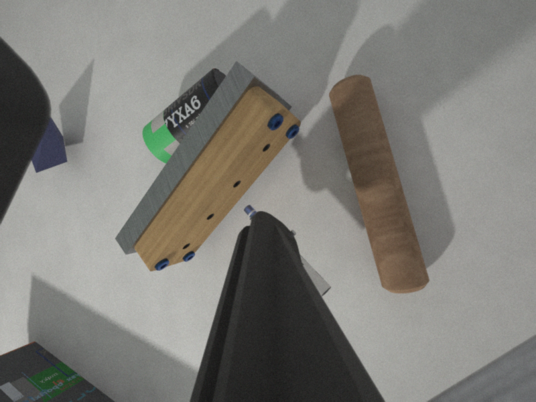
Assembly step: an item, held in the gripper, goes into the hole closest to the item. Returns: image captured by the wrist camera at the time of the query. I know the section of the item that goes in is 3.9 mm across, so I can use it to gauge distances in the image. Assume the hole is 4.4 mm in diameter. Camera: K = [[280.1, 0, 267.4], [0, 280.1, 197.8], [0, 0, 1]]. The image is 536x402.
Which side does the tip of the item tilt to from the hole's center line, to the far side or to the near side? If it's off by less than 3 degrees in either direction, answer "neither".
neither
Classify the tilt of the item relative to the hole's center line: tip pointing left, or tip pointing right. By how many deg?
Left, 1 degree
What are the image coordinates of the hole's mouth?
(236, 184)
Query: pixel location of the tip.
(246, 207)
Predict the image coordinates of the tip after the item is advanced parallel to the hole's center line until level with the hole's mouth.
(231, 190)
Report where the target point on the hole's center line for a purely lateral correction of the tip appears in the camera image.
(252, 201)
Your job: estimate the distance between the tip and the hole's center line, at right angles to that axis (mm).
4 mm
